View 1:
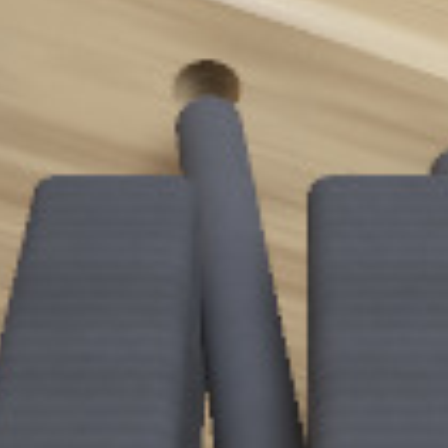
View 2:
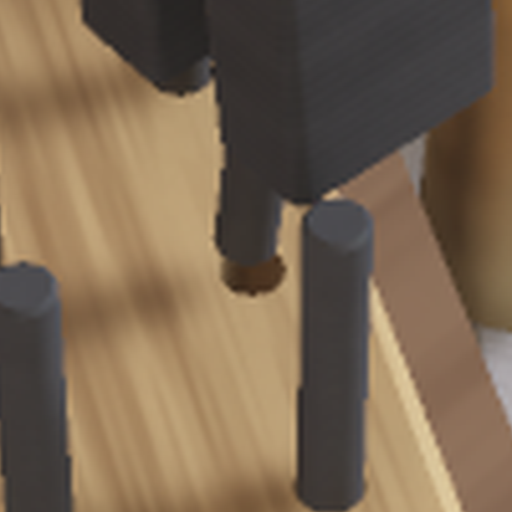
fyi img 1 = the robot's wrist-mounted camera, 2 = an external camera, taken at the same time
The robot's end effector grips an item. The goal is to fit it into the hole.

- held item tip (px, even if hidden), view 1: (208, 122)
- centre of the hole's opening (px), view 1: (206, 89)
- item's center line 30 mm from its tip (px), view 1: (250, 389)
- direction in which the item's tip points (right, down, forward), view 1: [-0.13, -0.41, 0.90]
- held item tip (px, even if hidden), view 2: (245, 244)
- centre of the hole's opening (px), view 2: (251, 269)
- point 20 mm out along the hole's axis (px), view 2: (251, 87)
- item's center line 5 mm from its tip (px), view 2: (250, 201)
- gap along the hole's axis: 3.5 mm
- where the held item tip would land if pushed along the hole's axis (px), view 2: (245, 274)
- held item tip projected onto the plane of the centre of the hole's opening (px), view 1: (207, 97)
